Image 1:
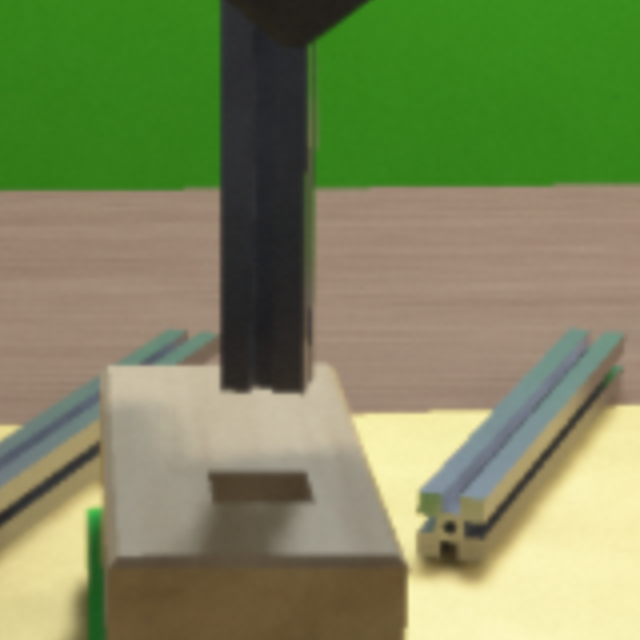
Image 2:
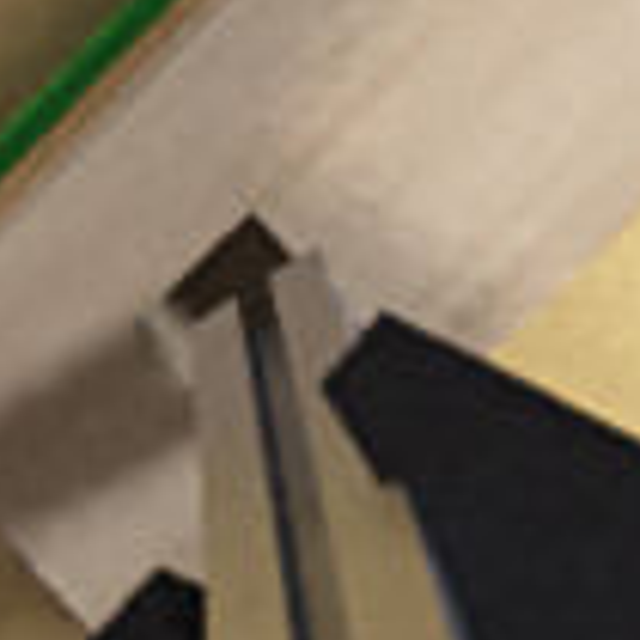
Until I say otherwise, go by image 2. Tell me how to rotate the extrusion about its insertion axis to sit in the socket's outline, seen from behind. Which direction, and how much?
Counterclockwise, 12 degrees

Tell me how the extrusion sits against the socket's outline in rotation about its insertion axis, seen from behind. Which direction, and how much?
Clockwise, 12 degrees

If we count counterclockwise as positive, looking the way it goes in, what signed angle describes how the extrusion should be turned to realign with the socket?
12°

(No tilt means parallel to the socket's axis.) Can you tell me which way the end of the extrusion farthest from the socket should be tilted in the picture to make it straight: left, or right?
Left

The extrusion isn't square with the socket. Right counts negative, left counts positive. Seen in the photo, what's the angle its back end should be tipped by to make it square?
4°

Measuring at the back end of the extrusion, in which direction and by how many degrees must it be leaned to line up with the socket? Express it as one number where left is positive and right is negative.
+4°

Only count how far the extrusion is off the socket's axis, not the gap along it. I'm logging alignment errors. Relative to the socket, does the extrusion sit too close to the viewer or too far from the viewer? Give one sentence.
It sits too close to the viewer.

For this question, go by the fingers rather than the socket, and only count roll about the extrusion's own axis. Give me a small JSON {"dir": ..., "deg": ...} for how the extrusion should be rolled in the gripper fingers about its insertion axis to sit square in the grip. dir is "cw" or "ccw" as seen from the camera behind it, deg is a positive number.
{"dir": "ccw", "deg": 19}

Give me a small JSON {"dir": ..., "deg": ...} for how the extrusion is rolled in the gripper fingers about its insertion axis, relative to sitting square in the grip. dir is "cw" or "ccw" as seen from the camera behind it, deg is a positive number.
{"dir": "cw", "deg": 19}

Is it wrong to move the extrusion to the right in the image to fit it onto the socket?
Yes

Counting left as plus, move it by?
3.1 mm

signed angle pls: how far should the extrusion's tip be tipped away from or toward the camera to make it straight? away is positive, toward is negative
-4°

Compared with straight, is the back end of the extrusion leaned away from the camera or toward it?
Toward the camera
